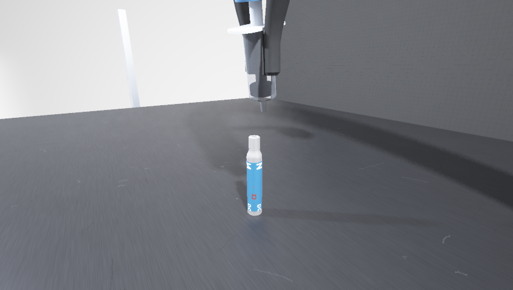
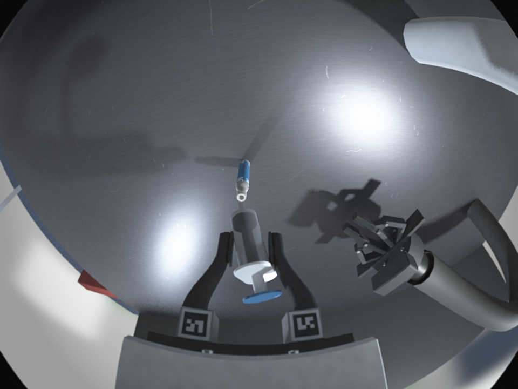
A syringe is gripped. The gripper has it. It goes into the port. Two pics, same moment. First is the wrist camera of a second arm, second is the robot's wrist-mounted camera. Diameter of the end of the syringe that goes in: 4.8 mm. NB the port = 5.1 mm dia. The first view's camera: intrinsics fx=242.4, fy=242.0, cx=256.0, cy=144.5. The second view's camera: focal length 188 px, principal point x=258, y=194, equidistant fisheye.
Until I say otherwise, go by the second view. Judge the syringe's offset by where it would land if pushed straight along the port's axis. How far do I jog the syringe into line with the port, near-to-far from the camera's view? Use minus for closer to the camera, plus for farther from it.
+8 mm
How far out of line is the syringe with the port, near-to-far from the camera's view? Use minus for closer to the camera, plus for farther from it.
-8 mm
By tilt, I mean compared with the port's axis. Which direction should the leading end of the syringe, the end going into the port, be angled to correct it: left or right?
right
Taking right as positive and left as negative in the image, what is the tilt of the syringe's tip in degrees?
-13.2°
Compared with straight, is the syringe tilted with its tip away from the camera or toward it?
It's tilted with its tip toward the camera.
